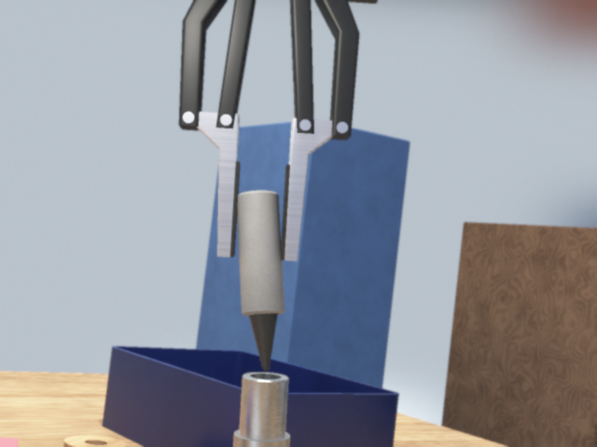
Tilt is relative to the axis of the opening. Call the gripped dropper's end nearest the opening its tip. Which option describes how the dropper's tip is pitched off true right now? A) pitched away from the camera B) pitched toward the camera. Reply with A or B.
B

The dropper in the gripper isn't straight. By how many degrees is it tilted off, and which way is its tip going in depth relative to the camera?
10°, tip toward the camera

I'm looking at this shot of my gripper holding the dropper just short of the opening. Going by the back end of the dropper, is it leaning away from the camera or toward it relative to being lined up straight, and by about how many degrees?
Away from the camera, 10°

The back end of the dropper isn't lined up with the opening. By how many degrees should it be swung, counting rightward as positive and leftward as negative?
+6°
